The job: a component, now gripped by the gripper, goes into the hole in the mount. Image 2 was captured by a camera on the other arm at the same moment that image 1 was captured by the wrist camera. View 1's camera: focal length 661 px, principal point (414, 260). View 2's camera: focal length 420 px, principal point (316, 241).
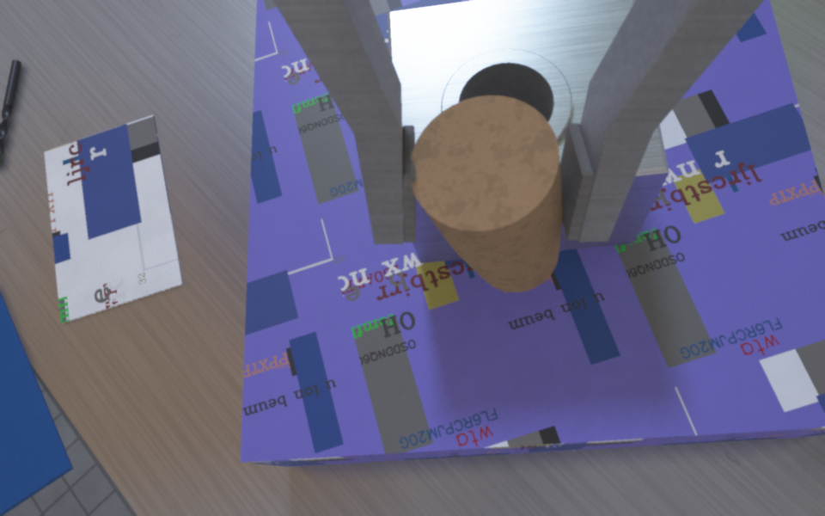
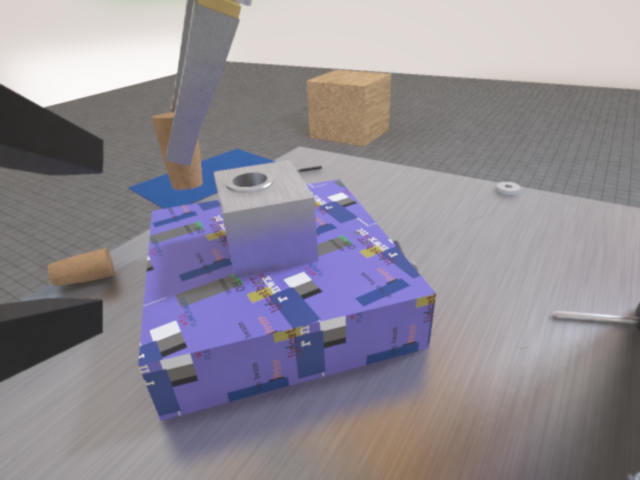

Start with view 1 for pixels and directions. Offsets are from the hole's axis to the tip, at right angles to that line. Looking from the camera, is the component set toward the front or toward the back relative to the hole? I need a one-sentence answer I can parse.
It is set toward the front.

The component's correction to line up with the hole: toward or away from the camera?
Away

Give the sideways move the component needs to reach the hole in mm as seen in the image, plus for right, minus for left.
-2.5 mm

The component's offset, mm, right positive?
2.5 mm

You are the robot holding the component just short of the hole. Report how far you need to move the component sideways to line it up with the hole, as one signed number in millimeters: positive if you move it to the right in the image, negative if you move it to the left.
-2.5 mm

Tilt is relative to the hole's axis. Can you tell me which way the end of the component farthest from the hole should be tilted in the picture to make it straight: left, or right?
Right

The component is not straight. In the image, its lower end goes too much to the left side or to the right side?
right

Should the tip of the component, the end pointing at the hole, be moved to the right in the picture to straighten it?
No
